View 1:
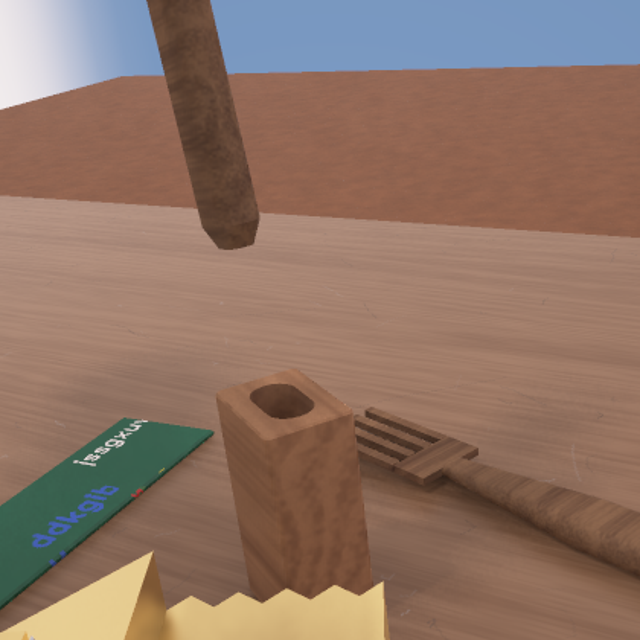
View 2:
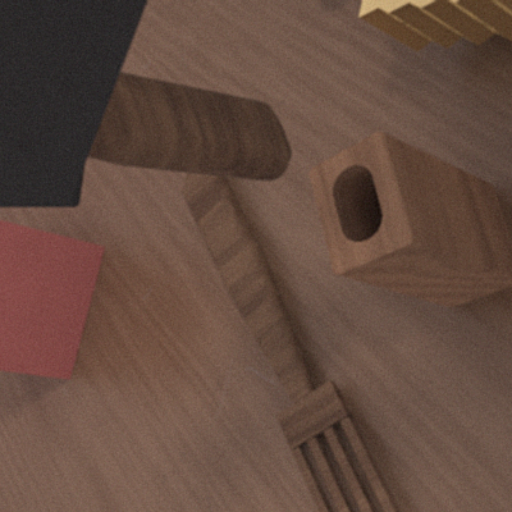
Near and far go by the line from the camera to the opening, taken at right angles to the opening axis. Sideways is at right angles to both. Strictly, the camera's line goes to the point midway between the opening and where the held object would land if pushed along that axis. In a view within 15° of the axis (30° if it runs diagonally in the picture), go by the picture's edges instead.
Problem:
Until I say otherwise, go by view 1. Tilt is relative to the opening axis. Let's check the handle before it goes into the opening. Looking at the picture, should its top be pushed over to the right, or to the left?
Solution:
Right
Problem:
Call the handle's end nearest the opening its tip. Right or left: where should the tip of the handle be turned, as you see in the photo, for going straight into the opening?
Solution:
left
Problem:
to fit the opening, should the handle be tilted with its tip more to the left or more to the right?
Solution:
left
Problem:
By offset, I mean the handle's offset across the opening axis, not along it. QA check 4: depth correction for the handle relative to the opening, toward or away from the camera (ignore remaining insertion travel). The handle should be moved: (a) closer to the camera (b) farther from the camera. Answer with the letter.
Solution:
b
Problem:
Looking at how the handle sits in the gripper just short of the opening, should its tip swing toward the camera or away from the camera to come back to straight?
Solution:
Its tip should swing 10° away from the camera.
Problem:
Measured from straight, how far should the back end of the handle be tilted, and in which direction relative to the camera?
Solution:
10°, toward the camera
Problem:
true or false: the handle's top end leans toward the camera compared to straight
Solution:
false
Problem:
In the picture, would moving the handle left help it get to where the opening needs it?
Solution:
No
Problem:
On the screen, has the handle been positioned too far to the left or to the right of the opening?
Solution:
It has been positioned too far to the left.
